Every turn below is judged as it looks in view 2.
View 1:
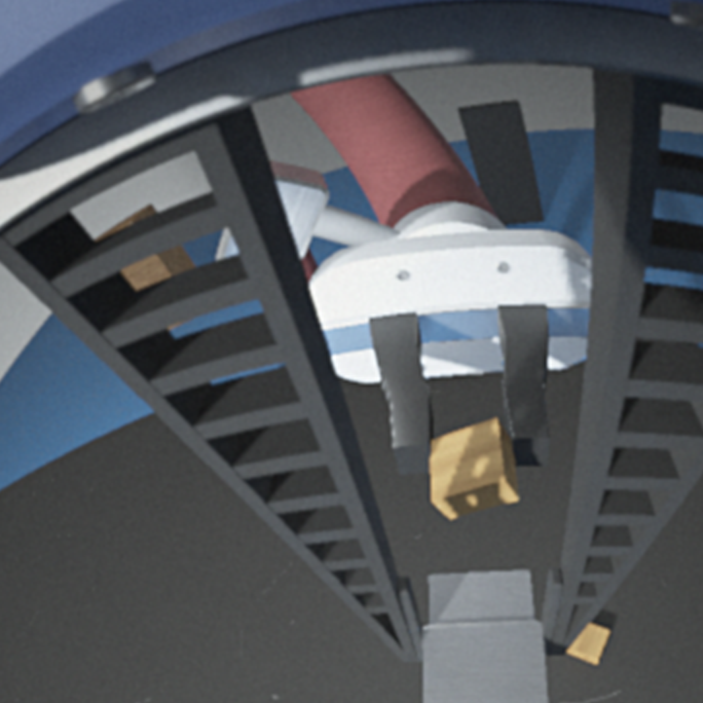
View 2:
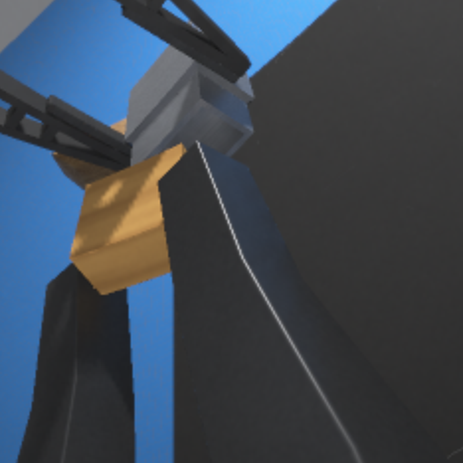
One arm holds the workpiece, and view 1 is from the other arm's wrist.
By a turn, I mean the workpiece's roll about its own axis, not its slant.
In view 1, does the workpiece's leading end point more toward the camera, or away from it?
toward
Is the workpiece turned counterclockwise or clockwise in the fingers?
clockwise
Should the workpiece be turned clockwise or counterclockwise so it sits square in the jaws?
counterclockwise
